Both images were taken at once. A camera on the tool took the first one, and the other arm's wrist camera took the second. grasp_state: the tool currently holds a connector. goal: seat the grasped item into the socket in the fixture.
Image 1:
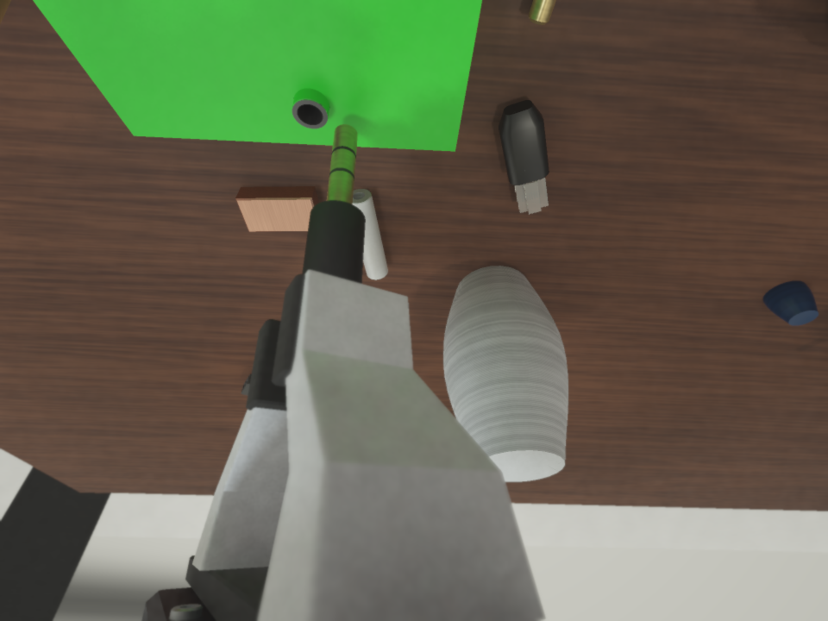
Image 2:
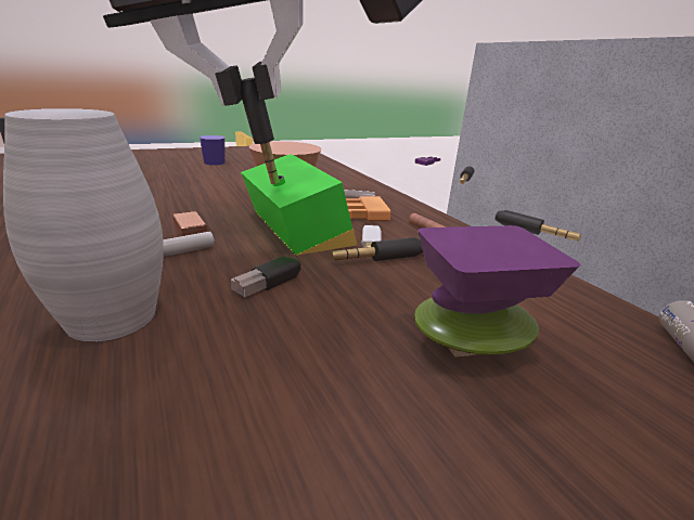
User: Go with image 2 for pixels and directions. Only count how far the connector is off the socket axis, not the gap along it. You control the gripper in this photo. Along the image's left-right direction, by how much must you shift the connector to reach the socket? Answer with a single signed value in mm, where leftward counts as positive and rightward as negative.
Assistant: -3 mm

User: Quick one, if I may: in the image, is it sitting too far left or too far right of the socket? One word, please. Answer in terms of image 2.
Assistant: left

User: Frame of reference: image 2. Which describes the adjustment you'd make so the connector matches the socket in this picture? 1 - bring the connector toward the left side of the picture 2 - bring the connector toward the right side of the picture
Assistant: 2

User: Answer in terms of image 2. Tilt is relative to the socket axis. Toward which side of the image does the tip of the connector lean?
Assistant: Left

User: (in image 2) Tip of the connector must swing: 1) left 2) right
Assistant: 2

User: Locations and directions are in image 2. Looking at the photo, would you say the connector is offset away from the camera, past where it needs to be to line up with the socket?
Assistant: No

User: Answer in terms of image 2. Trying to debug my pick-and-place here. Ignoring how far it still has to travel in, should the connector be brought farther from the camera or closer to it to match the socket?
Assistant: Farther

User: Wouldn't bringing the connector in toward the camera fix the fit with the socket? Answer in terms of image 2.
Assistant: No
